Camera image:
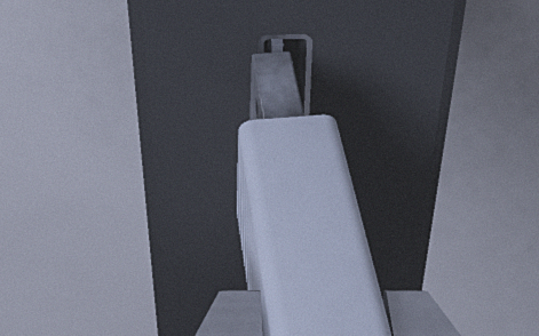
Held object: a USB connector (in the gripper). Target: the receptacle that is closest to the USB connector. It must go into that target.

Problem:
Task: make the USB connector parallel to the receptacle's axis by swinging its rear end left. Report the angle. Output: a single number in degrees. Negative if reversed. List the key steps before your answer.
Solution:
Leading end at (269, 88)
30 mm back along its center line: (311, 305)
If it were straight, that would be at (281, 298)
The difference has a component of 29.9 px right
At about 10.45 px/mm, that's 29.9 / 10.45 = 2.9 mm
Its rear end leans asin(2.9 / 30) = 6° that way, so its leading end points left
Answer: 6
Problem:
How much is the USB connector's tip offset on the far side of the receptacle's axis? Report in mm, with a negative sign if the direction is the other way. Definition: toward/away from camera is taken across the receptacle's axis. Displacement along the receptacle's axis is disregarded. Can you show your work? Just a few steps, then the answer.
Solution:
Leading end at (269, 88), receptacle at (284, 78)
Gap along the axis ≈ 3.2 mm
Pushed straight in, it lands at (268, 71)
Its miss has a component of 8.3 px to the near side
Scale that way ≈ 6.21 px/mm
Offset = 8.3 / 6.21 = 1.3 mm
Answer: -1.3
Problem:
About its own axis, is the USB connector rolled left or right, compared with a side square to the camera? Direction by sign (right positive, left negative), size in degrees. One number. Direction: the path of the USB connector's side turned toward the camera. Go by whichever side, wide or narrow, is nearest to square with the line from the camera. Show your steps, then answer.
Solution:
Across its leading end, its midline runs from (250, 90) to (287, 87)
Square to the camera, that would run from (250, 92) to (287, 85)
So it's rolled about 10° right
Answer: 10
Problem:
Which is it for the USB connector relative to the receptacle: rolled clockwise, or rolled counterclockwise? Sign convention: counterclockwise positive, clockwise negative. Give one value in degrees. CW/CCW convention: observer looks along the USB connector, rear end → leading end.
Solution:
-1
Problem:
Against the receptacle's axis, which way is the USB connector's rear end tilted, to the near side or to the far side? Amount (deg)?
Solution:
3 degrees to the far side
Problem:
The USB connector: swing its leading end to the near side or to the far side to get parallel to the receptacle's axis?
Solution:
Far side
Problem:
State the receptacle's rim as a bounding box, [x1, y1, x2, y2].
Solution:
[263, 38, 307, 116]
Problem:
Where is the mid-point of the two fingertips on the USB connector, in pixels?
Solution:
(319, 318)
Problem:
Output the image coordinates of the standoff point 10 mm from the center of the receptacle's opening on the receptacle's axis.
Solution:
(288, 136)
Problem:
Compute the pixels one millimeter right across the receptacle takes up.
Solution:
8.2
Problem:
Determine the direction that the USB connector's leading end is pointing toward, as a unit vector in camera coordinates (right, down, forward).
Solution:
[-0.10, -0.63, 0.77]
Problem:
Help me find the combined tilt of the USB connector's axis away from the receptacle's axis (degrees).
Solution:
6
